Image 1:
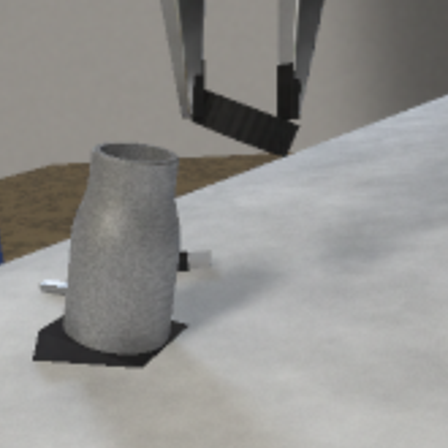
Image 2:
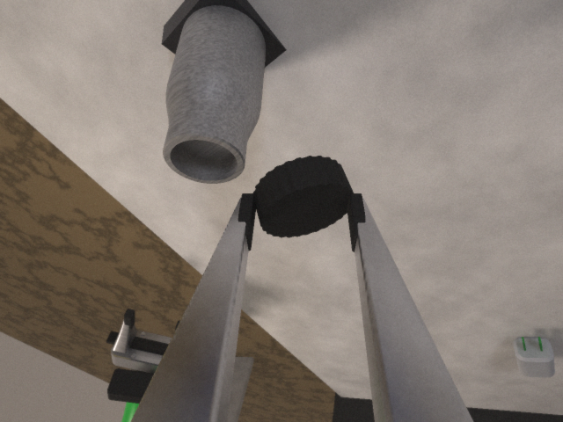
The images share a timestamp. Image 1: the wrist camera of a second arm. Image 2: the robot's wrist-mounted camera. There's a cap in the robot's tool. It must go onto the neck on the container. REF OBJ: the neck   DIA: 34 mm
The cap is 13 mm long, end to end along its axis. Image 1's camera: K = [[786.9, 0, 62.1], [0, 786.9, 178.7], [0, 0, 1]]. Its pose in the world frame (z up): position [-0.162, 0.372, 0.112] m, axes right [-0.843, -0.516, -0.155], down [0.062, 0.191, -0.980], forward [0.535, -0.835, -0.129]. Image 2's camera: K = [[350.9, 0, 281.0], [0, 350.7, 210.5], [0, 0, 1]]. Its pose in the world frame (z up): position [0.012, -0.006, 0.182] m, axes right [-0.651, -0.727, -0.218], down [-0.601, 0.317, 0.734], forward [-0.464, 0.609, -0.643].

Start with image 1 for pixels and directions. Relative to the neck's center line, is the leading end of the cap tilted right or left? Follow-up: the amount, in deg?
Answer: 15° left
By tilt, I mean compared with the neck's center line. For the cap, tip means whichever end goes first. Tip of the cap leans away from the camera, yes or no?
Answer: No
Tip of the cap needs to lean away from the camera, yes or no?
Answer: Yes
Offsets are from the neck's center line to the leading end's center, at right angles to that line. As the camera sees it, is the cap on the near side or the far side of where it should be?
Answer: the far side
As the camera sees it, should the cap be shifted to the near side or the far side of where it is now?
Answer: the near side
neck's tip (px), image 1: x=135, y=152
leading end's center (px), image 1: x=237, y=138
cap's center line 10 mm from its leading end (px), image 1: x=247, y=114
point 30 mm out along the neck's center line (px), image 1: x=144, y=75
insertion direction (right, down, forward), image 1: [-0.08, 0.96, 0.27]
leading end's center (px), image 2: x=298, y=186
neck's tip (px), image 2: x=204, y=162
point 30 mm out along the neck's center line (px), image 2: x=193, y=225
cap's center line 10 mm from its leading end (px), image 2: x=305, y=206
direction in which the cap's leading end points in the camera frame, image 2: [-0.26, -0.83, 0.49]
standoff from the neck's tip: 7.5 mm
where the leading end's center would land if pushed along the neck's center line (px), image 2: x=298, y=172
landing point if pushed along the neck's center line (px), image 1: x=235, y=157
